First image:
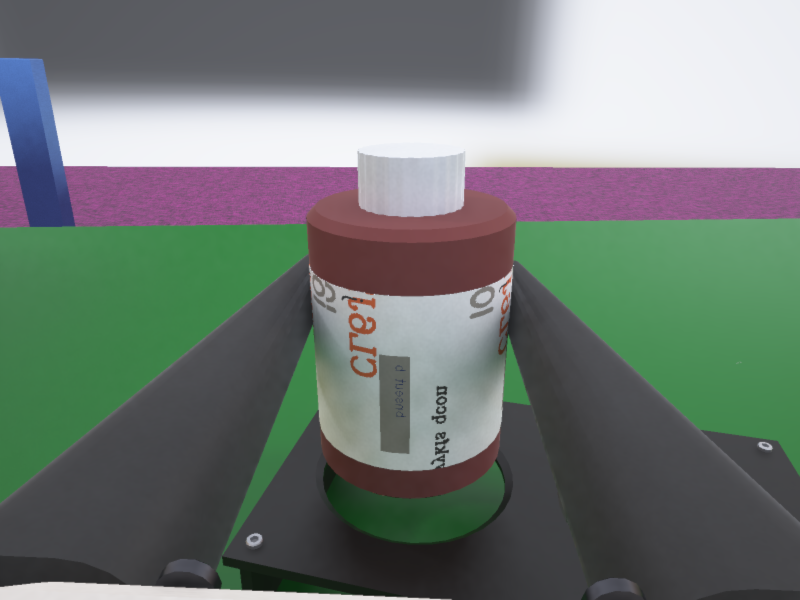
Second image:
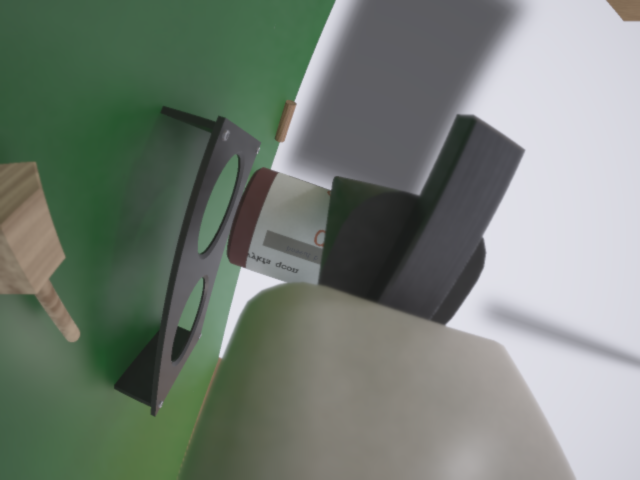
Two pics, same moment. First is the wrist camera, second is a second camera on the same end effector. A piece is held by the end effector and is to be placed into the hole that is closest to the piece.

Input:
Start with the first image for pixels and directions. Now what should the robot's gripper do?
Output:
Shift the piece 3.9 mm to the far side. Then guide it straight in.
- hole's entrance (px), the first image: (414, 469)
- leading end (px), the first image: (410, 442)
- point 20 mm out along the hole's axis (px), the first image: (416, 408)
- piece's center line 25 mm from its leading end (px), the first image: (410, 360)
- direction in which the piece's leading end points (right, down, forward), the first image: [0.00, 0.92, 0.38]
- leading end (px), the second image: (243, 213)
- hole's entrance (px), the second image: (222, 205)
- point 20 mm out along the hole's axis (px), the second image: (260, 220)
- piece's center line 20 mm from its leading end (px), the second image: (284, 227)
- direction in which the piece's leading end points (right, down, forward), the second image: [-0.94, -0.32, -0.12]
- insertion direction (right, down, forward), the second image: [-0.93, -0.35, -0.13]
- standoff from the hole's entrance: 11.8 mm
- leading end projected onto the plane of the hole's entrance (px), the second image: (220, 205)
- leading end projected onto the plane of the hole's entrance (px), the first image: (408, 478)
